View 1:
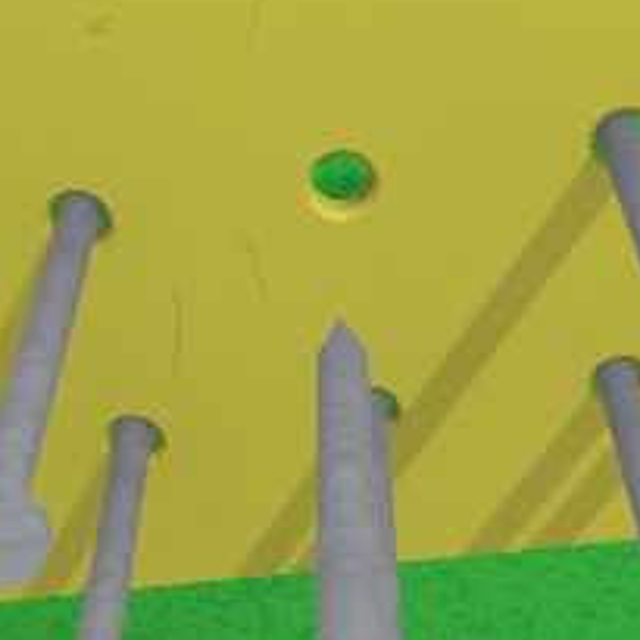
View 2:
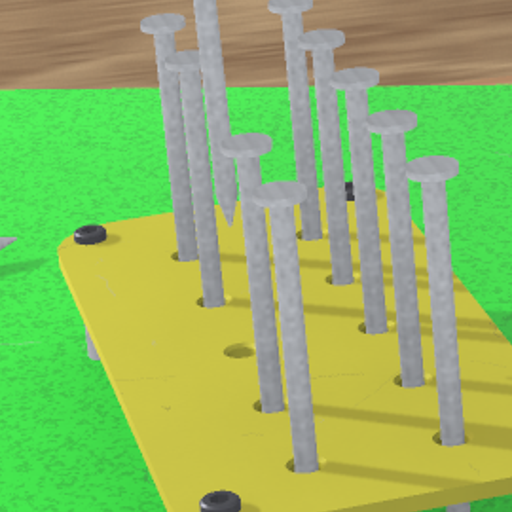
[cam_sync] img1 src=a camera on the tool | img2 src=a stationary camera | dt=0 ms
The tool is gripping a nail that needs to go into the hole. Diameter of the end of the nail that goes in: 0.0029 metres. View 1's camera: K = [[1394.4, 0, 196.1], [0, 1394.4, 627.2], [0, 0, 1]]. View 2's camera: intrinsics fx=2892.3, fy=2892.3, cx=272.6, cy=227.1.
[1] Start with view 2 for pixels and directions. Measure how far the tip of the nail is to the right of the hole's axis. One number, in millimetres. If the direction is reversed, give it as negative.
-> +0.2
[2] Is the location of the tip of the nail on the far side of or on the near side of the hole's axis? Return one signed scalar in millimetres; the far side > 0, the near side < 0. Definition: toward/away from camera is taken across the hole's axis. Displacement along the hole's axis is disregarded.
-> -0.2
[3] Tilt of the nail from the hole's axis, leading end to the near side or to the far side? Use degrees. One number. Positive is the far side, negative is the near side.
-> 0
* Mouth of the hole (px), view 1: (341, 186)
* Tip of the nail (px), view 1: (341, 322)
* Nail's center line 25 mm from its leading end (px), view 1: (348, 597)
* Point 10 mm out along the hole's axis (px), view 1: (343, 255)
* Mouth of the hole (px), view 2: (242, 350)
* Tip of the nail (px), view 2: (230, 225)
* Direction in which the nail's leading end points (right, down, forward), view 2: [0.10, 0.93, 0.36]
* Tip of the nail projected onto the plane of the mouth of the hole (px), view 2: (243, 350)
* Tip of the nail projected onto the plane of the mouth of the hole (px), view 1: (338, 188)
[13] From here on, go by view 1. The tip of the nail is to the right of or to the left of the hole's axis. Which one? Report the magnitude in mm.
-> Left, 0.2 mm
